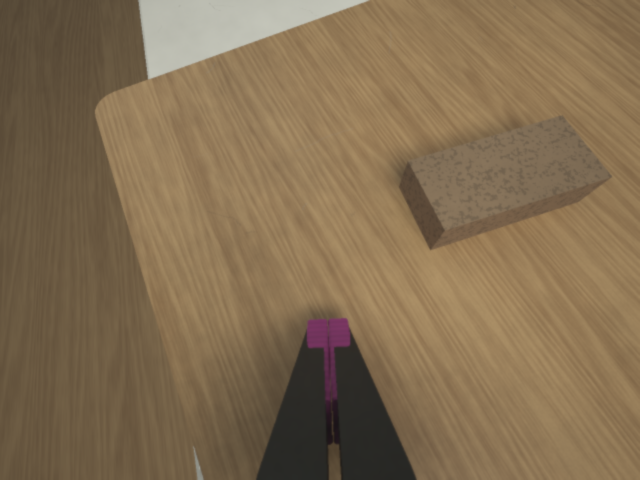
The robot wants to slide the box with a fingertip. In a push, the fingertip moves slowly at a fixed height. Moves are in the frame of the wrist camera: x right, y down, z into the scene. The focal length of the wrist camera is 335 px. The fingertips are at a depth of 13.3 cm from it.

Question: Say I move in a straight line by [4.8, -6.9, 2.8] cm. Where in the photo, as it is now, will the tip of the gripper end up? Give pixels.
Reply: [426, 177]

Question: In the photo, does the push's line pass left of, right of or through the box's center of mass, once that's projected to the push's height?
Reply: Left of it

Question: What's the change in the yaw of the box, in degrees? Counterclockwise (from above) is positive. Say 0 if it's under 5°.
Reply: -17
